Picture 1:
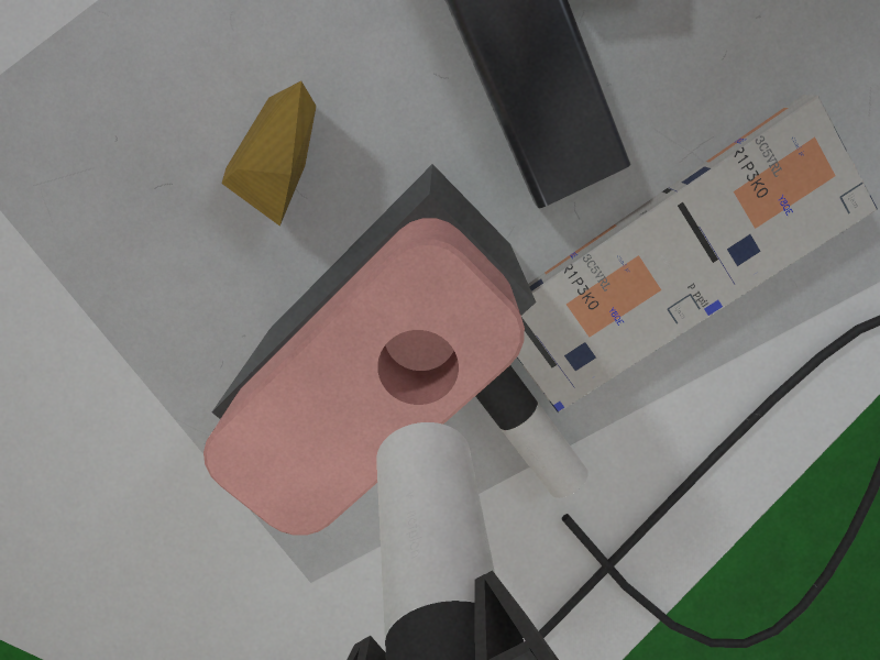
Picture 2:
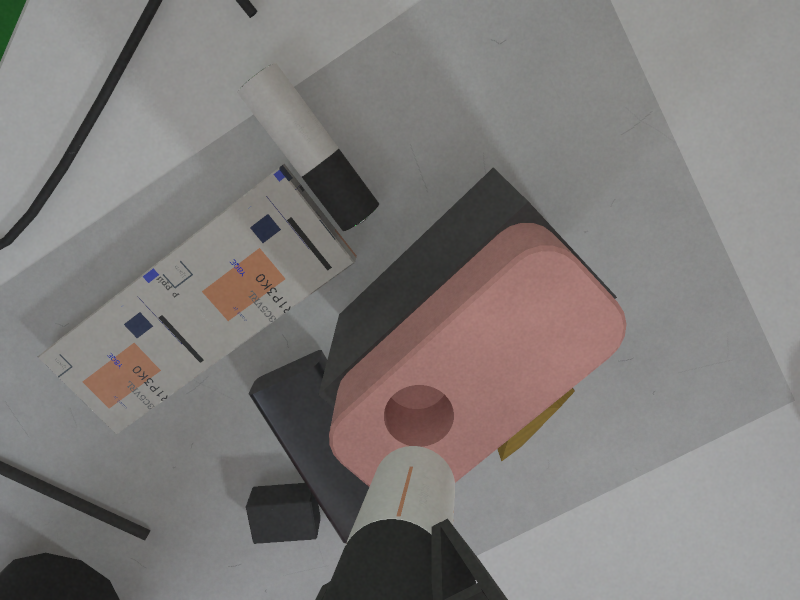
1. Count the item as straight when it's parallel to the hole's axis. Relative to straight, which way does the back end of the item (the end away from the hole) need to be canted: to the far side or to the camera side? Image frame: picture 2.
Far side

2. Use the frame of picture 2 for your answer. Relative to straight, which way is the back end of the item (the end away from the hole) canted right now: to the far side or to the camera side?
Camera side

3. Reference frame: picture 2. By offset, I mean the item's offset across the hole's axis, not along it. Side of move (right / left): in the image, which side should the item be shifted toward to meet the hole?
Right

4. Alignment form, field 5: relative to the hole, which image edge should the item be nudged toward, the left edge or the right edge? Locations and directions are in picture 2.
Right edge

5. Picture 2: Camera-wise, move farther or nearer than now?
Farther

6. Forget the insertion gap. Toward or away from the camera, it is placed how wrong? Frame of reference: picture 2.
Too much toward the camera

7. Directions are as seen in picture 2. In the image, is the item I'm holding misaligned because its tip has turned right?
Yes
